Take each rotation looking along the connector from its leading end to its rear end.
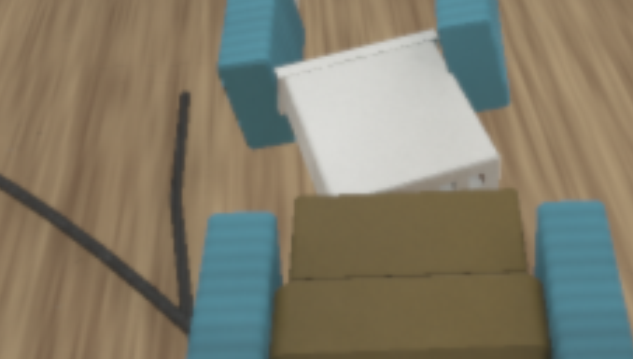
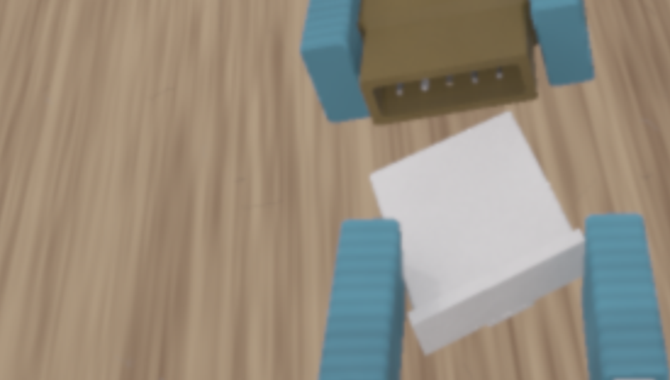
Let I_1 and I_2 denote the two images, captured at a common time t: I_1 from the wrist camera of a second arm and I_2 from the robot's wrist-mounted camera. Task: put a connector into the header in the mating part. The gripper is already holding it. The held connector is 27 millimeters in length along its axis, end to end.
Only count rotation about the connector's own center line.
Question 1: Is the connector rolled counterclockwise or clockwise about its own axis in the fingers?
Clockwise
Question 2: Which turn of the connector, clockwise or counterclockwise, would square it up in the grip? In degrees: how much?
Counterclockwise, 13°
